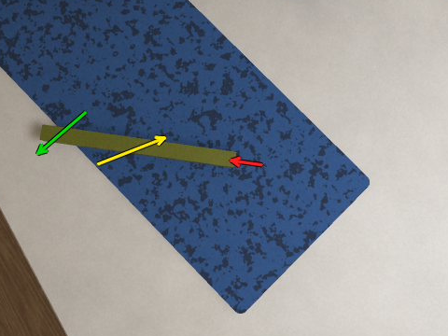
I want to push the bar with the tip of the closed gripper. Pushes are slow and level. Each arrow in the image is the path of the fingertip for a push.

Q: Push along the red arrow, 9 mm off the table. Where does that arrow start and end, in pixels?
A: From [261, 164] to [231, 160]

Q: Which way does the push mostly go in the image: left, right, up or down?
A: left

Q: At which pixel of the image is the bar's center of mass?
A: [138, 146]

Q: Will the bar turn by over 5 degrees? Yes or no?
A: No
